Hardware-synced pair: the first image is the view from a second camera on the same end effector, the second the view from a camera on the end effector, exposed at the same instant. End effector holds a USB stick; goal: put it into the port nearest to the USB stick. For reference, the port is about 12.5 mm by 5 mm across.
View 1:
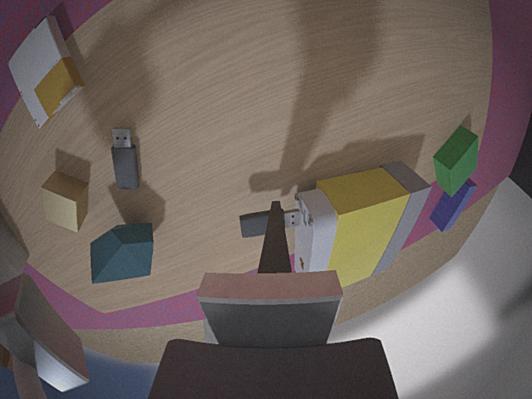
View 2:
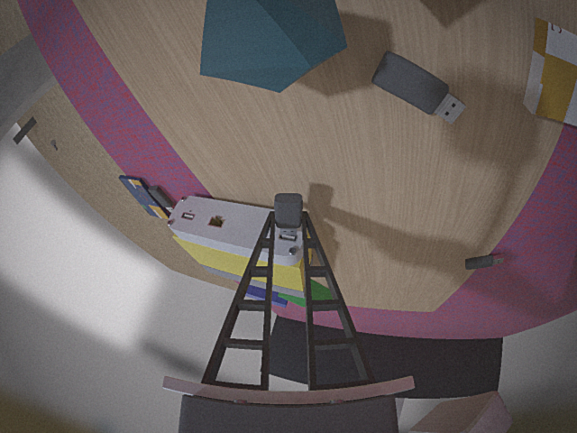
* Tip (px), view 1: (299, 216)
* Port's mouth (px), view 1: (305, 217)
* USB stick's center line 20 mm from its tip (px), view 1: (272, 221)
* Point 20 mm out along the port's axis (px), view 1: (278, 224)
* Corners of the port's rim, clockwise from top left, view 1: (304, 209), (306, 213), (306, 226), (303, 221)
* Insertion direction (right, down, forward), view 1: [0.97, -0.22, 0.12]
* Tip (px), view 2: (288, 232)
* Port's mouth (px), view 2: (287, 237)
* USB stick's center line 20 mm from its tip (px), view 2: (288, 218)
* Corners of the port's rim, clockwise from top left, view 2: (280, 232), (296, 235), (295, 241), (278, 238)
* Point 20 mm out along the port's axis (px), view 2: (285, 222)
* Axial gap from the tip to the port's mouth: 3.7 mm
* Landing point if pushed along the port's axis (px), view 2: (288, 234)
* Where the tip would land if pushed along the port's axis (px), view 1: (304, 215)
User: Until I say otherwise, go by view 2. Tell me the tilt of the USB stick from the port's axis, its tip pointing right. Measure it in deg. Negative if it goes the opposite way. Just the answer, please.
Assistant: -5
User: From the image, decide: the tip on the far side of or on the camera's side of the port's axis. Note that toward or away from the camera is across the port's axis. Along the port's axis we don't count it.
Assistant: Far side
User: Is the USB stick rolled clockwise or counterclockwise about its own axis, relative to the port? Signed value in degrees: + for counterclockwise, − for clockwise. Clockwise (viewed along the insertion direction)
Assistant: 15
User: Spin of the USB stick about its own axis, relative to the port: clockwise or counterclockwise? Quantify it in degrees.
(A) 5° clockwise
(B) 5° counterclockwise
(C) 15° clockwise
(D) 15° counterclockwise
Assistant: D
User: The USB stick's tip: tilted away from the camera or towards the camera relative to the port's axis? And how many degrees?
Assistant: 3° away
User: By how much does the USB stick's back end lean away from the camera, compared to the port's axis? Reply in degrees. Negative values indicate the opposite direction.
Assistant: -3
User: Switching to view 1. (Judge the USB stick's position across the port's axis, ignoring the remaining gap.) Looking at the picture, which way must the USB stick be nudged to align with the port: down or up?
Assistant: Down
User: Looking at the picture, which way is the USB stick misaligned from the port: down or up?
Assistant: Up
